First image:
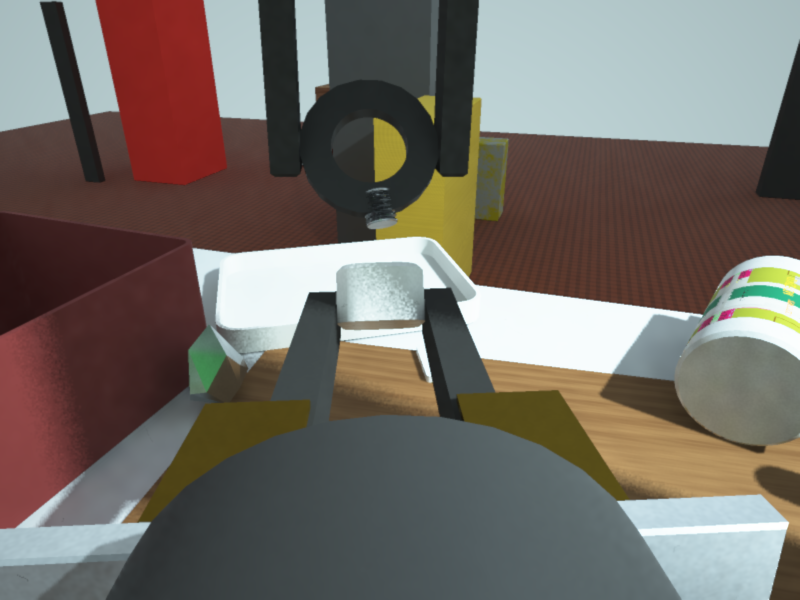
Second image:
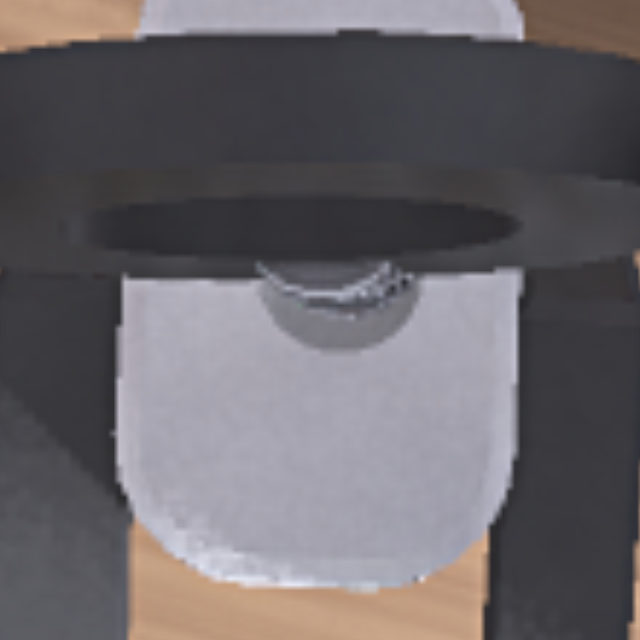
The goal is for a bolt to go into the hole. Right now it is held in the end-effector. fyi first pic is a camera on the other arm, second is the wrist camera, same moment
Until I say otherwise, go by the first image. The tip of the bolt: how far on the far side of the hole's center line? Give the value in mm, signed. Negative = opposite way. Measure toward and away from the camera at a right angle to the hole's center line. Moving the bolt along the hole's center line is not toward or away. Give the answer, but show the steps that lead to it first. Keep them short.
Tip at (382, 224), hole at (383, 272)
Gap along the axis ≈ 14.9 mm
Pushed straight in, it lands at (383, 272)
Its miss has a component of 0.1 px away from the camera
Scale that way ≈ 0.53 px/mm
Offset = 0.1 / 0.53 = 0.2 mm
Final answer: 0.2

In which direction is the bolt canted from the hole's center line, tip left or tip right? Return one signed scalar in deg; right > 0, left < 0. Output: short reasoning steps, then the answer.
Tip at (382, 224)
30 mm back along its center line: (366, 132)
If it were straight, that would be at (379, 131)
The difference has a component of 12.6 px left
At about 3.19 px/mm, that's 12.6 / 3.19 = 3.9 mm
Its rear end leans asin(3.9 / 30) = 7° that way, so its tip points right
Final answer: 7

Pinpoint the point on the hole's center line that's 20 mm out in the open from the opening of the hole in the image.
(381, 208)

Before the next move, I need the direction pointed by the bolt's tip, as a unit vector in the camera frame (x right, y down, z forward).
[0.17, 0.98, -0.10]

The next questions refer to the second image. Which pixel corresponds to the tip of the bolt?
(345, 234)

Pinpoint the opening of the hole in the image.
(340, 269)

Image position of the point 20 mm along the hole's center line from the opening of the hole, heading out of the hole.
(344, 226)

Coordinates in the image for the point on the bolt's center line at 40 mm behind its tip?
(242, 119)

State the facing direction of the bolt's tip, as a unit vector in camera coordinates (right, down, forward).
[0.14, 0.18, 0.97]

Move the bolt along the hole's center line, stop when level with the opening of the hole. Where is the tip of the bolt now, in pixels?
(342, 265)

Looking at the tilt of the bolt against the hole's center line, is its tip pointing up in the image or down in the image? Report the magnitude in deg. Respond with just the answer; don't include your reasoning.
0°
